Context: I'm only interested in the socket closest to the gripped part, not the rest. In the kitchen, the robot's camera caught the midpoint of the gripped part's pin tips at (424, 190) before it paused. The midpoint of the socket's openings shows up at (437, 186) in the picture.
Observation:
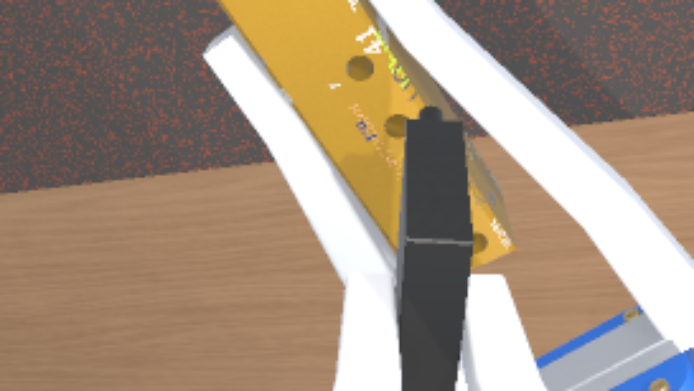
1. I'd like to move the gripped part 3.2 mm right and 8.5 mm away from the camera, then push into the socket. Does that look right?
No. Swing the gripped part's back end 3 deg right, pivoting on its leading end. Twist it 33 deg counterclockwise, as seen from its back end. Then make that move, and guide it straight in.
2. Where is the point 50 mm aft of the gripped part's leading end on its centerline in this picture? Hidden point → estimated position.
(427, 349)
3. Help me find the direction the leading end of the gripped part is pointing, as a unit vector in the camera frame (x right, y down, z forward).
[0.06, -0.52, 0.85]
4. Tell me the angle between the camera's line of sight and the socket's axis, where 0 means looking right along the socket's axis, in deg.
32 deg
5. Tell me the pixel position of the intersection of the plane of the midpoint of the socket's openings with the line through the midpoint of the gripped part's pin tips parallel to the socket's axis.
(419, 157)
